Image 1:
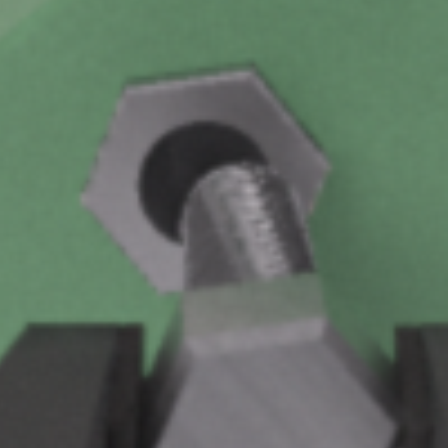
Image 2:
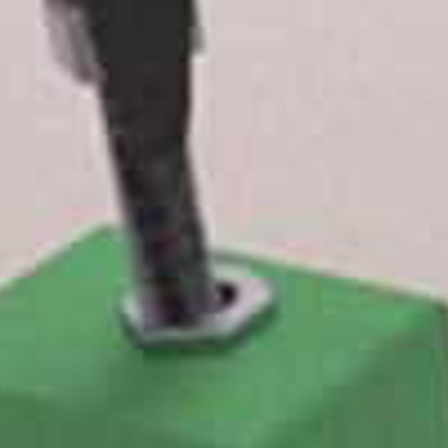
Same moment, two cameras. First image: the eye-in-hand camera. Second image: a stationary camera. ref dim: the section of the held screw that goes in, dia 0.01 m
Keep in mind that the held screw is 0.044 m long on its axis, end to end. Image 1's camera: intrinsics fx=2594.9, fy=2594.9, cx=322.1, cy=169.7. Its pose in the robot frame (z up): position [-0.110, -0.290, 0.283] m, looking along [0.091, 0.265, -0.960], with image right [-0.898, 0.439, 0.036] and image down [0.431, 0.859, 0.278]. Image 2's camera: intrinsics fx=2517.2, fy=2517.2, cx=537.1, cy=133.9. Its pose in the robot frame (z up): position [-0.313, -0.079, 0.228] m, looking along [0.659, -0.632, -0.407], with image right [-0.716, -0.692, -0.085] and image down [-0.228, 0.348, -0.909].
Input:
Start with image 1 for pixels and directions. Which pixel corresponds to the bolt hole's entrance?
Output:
(205, 186)
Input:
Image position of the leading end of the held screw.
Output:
(243, 220)
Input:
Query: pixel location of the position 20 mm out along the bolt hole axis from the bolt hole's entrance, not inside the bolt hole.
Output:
(203, 265)
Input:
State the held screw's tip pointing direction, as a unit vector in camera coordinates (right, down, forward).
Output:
[-0.07, -0.31, 0.95]
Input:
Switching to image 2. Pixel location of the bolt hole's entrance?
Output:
(196, 298)
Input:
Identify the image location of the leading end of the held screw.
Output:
(179, 311)
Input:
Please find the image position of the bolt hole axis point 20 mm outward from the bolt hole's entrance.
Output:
(173, 152)
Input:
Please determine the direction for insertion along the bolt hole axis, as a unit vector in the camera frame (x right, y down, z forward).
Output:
[0.09, 0.91, 0.41]
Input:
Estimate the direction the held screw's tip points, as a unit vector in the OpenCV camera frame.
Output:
[0.10, 0.89, 0.45]
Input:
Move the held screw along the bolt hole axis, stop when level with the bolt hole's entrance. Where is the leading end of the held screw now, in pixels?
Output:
(180, 314)
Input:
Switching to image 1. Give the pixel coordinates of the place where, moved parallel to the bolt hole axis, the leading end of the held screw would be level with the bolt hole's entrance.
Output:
(243, 218)
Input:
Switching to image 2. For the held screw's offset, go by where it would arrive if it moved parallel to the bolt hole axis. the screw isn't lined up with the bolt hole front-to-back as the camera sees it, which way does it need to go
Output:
back, away from the camera
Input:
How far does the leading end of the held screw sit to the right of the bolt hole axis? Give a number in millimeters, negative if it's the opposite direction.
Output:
-2
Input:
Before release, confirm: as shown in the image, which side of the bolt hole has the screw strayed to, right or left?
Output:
Left
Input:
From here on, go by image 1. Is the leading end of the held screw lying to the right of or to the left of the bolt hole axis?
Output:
right
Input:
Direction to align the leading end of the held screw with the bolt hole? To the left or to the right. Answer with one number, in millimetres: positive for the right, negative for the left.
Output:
-3
